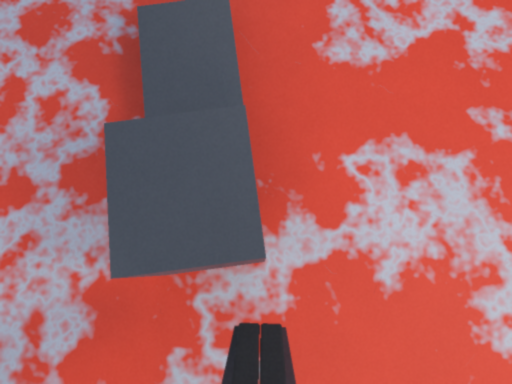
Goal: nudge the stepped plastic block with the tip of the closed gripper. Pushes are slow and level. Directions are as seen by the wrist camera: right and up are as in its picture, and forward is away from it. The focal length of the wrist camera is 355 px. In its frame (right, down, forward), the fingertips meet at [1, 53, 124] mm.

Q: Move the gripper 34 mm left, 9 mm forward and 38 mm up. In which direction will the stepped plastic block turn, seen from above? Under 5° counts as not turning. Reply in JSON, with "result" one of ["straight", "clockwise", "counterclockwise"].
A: {"result": "clockwise"}
